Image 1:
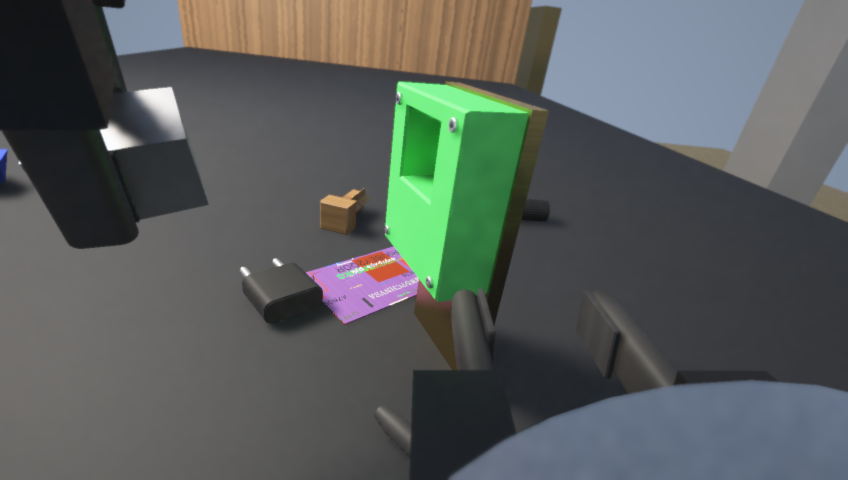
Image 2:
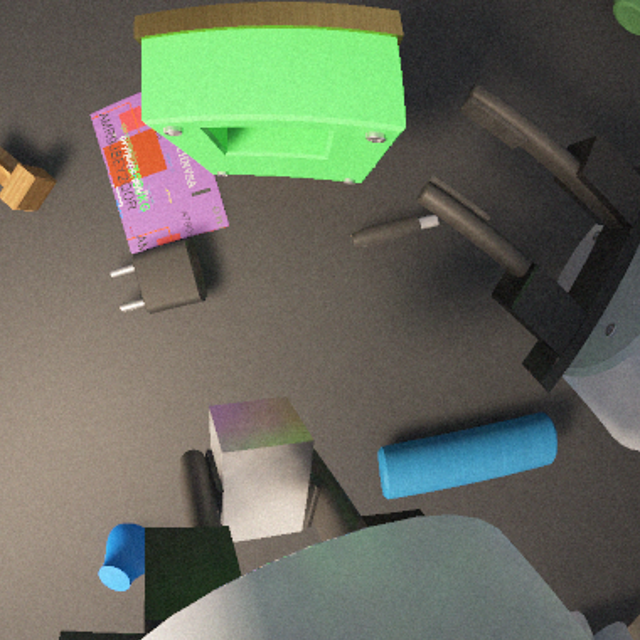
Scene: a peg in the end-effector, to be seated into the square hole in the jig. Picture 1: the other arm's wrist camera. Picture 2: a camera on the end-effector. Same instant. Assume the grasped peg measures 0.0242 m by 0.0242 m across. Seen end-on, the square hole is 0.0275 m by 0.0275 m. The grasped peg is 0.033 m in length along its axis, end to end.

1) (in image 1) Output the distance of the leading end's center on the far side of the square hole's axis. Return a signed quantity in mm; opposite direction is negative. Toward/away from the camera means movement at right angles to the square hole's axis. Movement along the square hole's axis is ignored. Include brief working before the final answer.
Image 1: leading end at (190, 147), square hole at (417, 152)
Image 2: leading end at (257, 421), square hole at (271, 143)
Let g be the gap along the axis, d the offset away from image 1's camera, and s the offset downward in image 1
s ≈ -2.0 mm
In image 1 it looks 66.1 mm out along the axis: 0.91 g + 0.43 d = 66.1
In image 2 it looks 0.4 mm across the axis (right is positive): -0.94 d + 0.35 s = 0.4
Solving: g = 73.2 mm, d = -1.2 mm
Final answer: -1.2

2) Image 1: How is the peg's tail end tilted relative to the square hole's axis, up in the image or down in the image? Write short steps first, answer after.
Leading end at (190, 147)
10 mm back along its center line: (151, 154)
If it were straight, that would be at (150, 147)
The difference has a component of 6.4 px down in the image
At about 3.69 px/mm, that's 6.4 / 3.69 = 1.7 mm
Its tail end leans asin(1.7 / 10) = 10° that way, so its leading end points up in the image
Final answer: Down

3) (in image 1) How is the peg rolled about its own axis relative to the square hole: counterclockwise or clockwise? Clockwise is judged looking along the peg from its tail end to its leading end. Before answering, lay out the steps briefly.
Across its leading end, its midline runs from (178, 111) to (201, 178)
Matched to the square hole, that would run from (176, 104) to (203, 186)
So it's rolled about 22° clockwise
Final answer: Clockwise

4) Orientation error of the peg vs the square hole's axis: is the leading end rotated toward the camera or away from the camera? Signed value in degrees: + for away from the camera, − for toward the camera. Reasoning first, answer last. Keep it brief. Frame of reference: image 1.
If it were straight, the peg would be seen about 93° from end-on
It's seen about 91° from end-on
Its tail end leans 93 - 91 = 2° toward the camera, so its leading end points away from the camera
Final answer: +2
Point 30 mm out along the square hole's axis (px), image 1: (337, 153)
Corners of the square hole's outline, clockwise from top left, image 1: (407, 106), (439, 123), (429, 201), (400, 176)
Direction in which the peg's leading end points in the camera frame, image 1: [0.87, -0.27, 0.40]
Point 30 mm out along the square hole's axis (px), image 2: (270, 258)
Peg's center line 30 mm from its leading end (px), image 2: (255, 502)
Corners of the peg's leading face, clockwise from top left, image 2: (208, 406), (286, 396), (314, 440), (222, 453)
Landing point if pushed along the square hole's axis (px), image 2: (273, 141)
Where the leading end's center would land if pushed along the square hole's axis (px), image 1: (419, 147)
